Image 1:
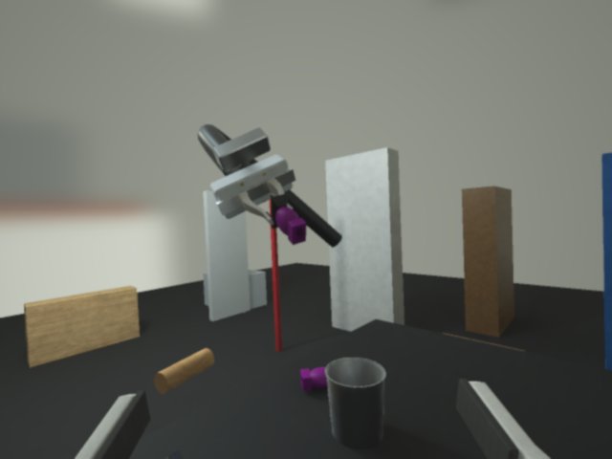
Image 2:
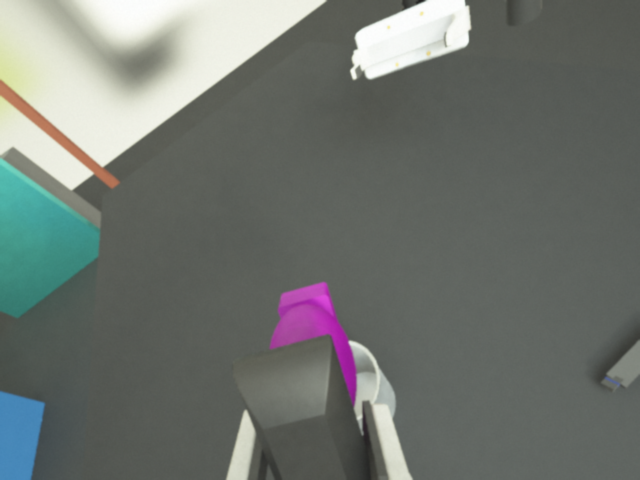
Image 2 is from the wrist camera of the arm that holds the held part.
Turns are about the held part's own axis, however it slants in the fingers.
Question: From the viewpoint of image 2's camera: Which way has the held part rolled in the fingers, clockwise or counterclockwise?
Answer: counterclockwise

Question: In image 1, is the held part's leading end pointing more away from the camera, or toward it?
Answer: toward
